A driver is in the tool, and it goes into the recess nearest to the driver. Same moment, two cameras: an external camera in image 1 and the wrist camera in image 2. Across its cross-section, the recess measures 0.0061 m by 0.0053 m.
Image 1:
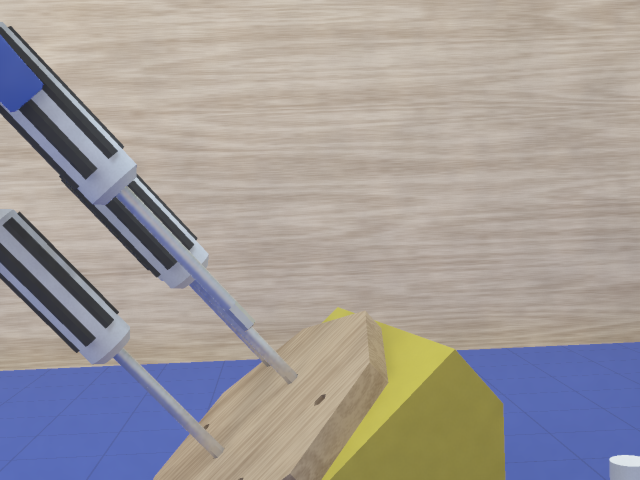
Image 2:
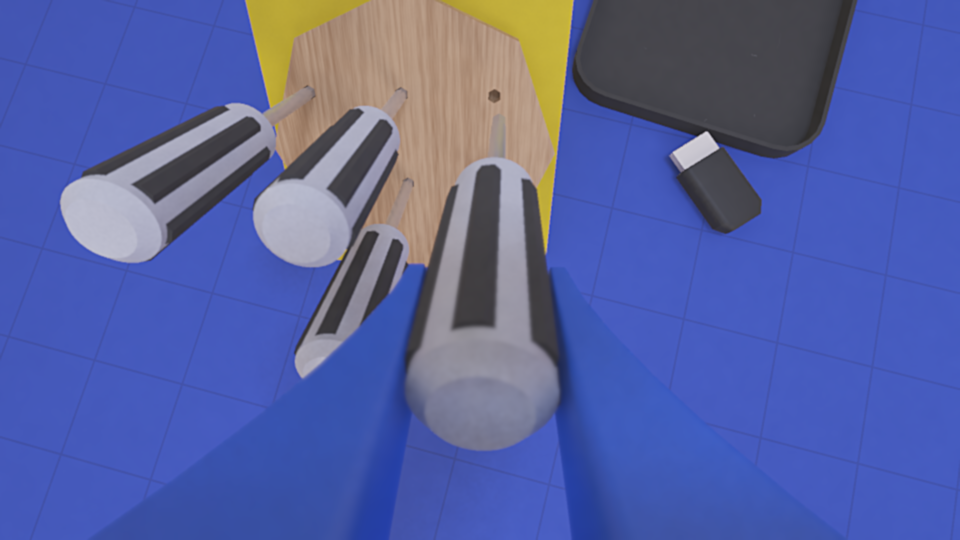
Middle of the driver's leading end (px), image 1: [250, 326]
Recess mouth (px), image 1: [319, 399]
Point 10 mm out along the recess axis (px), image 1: [301, 380]
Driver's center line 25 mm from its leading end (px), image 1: [200, 274]
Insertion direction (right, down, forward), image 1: [0.65, 0.73, 0.21]
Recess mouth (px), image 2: [494, 96]
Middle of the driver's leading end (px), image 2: [499, 120]
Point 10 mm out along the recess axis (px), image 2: [494, 101]
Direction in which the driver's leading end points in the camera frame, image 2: [0.05, -0.55, 0.83]
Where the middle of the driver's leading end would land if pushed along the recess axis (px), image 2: [498, 96]
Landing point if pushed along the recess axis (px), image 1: [321, 401]
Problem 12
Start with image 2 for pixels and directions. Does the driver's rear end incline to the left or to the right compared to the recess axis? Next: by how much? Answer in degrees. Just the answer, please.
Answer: 1.5° left
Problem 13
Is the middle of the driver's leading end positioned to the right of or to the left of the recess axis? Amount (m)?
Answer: 0.0017 m right
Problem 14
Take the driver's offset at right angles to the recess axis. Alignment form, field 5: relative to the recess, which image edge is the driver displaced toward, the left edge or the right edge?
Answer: Right edge
